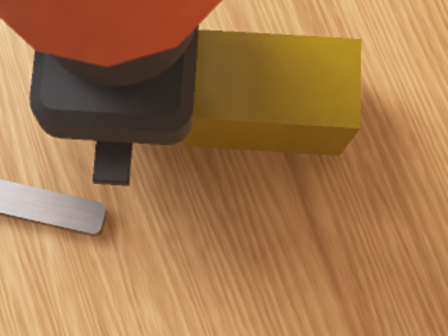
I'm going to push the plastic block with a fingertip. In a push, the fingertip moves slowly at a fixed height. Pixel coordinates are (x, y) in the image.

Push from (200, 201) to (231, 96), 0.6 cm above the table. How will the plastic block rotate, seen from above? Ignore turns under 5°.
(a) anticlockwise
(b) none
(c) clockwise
c
